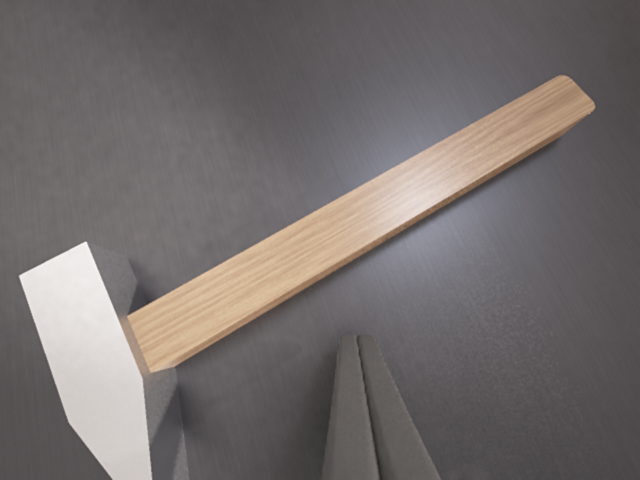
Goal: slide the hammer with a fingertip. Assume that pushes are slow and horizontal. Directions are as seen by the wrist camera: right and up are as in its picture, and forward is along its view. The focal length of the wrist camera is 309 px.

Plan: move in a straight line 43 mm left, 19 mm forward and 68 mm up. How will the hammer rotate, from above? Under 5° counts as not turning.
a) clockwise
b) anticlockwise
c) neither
b

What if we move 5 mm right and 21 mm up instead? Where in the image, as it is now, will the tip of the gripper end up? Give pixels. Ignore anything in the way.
[368, 283]
